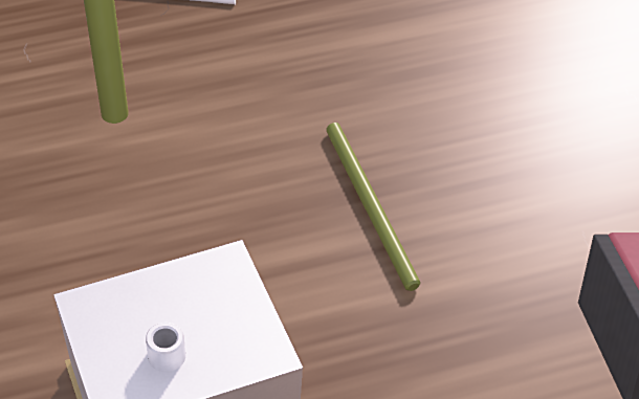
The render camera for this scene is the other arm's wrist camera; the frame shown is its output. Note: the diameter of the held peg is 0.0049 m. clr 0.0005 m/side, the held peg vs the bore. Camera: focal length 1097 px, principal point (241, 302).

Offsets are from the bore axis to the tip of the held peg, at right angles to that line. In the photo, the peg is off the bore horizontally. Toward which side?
The left side

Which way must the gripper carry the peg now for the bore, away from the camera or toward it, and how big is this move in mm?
Away from the camera, 5 mm.

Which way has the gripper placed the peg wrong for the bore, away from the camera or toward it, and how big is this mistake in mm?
Toward the camera, 5 mm.

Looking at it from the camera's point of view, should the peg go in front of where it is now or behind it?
behind
